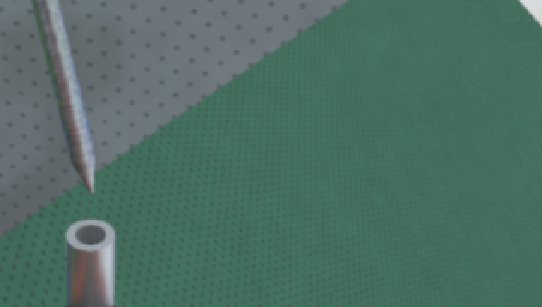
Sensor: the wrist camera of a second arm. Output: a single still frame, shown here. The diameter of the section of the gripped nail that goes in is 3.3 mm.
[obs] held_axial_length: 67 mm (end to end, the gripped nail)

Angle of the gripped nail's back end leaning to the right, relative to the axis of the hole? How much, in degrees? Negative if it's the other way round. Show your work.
Tip at [91, 192]
20 mm back along its center line: [56, 47]
If it were straight, that would be at [91, 59]
The difference has a component of 35.6 px to the left
At about 8.23 px/mm, that's 35.6 / 8.23 = 4.3 mm
Its back end leans asin(4.3 / 20) = 12° that way, so its tip points to the right
Answer: -12
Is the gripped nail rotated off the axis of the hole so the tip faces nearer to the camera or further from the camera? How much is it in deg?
nearer, 14°
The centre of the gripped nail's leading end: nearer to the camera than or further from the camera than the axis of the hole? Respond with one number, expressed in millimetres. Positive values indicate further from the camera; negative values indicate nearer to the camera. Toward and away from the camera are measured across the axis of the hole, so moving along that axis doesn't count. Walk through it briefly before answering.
Tip at [91, 192], hole at [90, 234]
Gap along the axis ≈ 8.5 mm
Pushed straight in, it lands at [91, 243]
Its miss has a component of 8.4 px nearer to the camera
Scale that way ≈ 4.83 px/mm
Offset = 8.4 / 4.83 = 1.7 mm
Answer: -1.7
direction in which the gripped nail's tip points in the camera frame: [0.21, 0.92, 0.33]
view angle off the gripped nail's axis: 67°
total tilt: 18°
